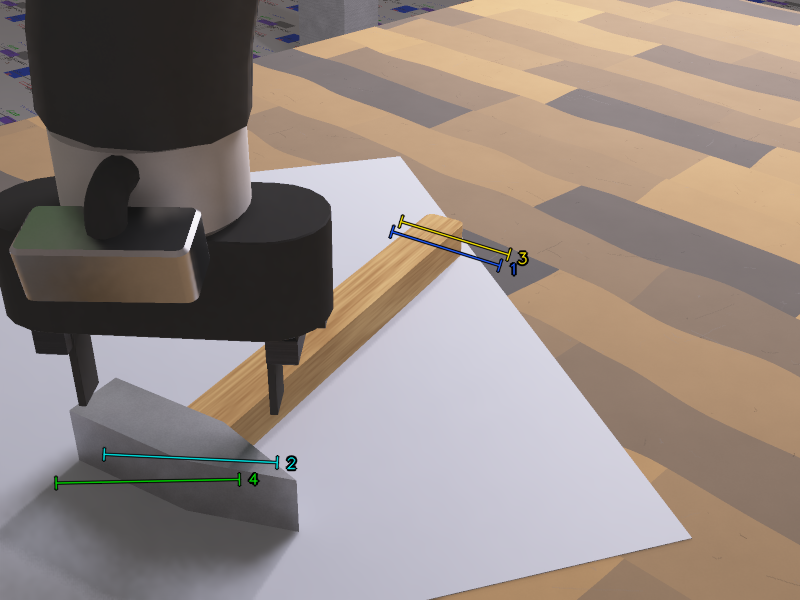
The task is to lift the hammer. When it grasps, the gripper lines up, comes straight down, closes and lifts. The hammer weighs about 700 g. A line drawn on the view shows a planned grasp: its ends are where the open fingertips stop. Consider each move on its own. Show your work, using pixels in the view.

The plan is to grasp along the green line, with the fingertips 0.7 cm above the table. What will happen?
Open fingertips: (56, 483) and (239, 479)
Way in: a finger hits the hammer at (241, 455).
Answer: A finger hits the hammer on the way in.

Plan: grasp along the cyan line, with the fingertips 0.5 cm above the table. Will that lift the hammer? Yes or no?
Open fingertips: (104, 454) and (277, 462)
Way in: a finger hits the hammer at (96, 401).
Answer: No
